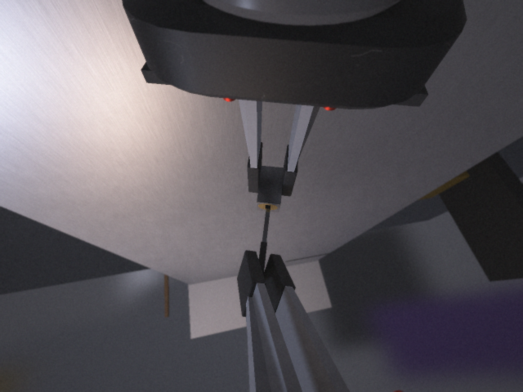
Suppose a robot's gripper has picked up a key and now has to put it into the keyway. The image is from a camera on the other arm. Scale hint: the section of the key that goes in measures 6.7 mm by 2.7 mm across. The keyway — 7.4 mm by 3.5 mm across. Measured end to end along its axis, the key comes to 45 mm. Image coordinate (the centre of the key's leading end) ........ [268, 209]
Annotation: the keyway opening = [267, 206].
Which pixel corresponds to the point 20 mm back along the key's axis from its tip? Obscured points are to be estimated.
[264, 240]
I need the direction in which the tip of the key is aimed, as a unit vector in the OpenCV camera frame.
[0.12, -0.93, 0.34]
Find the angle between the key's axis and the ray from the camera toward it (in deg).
73
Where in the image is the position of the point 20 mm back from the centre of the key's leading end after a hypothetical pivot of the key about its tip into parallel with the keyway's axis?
[264, 240]
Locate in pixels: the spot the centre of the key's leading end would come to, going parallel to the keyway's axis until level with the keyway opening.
[268, 206]
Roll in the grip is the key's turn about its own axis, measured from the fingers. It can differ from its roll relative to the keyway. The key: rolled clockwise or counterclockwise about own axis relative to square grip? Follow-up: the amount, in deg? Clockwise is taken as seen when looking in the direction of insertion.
Unclear from this view: probably between 12 deg clockwise and 33 deg counterclockwise. I'd look again from closer, or from another side.
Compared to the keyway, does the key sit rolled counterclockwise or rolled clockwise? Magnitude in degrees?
Can't tell exactly from this view: somewhere between 26 deg clockwise and 19 deg counterclockwise. I'd look again from closer, or from another side.
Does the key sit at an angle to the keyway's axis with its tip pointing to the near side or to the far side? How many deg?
1 deg to the near side
